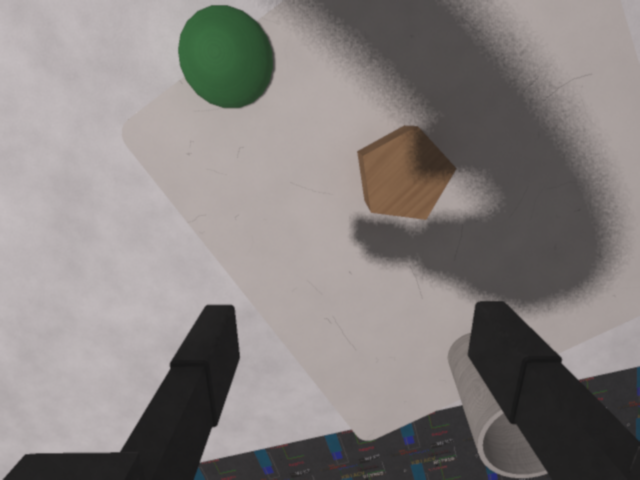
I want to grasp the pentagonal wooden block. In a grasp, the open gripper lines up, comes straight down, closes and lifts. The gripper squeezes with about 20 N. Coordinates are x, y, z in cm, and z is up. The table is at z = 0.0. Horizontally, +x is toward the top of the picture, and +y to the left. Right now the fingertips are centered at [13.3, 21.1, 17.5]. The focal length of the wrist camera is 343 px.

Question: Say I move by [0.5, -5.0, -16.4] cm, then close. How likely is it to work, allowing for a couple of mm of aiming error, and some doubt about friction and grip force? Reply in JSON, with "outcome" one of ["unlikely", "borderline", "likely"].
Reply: {"outcome": "likely"}

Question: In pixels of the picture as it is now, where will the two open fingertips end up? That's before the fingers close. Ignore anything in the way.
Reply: [351, 202] and [447, 200]

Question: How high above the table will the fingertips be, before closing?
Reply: 1.1 cm
